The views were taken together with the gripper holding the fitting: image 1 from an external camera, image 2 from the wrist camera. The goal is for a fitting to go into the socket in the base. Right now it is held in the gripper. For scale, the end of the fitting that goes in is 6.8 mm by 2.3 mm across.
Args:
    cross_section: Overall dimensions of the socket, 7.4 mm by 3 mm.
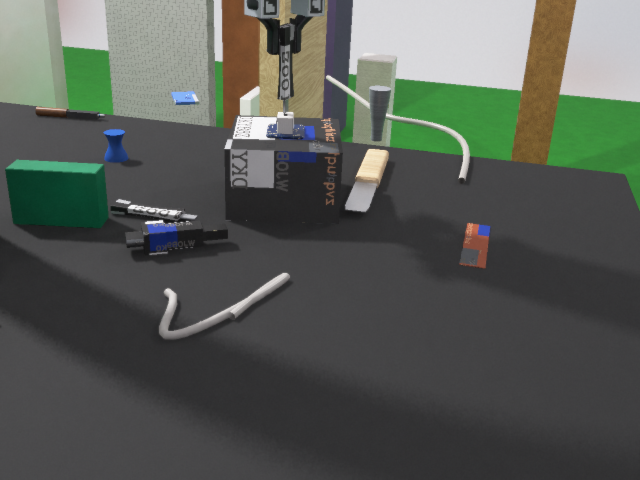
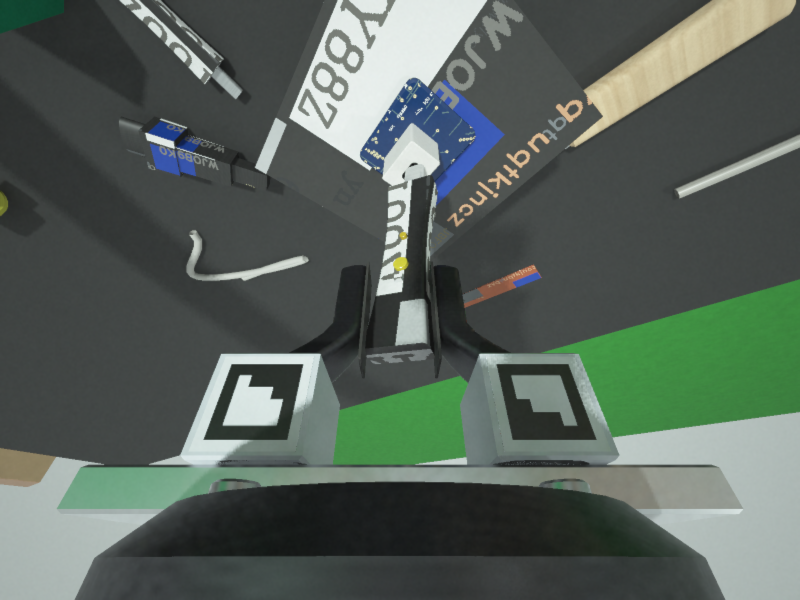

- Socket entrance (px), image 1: (285, 114)
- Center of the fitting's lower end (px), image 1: (285, 112)
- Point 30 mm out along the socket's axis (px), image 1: (286, 79)
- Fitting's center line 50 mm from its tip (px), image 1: (285, 53)
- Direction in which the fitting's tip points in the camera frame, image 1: [-0.03, 0.88, 0.48]
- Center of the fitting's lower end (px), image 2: (414, 168)
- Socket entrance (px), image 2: (410, 171)
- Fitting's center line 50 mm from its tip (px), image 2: (405, 277)
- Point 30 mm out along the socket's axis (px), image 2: (409, 224)
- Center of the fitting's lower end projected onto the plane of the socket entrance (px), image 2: (414, 166)
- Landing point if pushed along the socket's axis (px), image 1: (285, 113)
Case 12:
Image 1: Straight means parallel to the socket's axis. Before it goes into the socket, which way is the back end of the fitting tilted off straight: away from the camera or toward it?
The back end is tilted 4° toward the camera.
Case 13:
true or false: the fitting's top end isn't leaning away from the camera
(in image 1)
true
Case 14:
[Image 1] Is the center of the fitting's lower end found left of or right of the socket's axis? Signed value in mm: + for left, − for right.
0
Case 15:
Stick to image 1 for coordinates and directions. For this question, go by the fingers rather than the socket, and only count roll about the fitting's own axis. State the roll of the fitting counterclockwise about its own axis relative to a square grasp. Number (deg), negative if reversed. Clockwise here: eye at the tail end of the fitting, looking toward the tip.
21
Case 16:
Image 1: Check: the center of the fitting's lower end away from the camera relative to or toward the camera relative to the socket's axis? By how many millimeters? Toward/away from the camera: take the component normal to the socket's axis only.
Away, 3 mm
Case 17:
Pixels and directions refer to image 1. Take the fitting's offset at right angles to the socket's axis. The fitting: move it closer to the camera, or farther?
Closer
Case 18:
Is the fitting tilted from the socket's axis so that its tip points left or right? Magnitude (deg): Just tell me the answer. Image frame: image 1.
Right, 1°
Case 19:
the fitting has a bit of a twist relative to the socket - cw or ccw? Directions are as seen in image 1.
cw
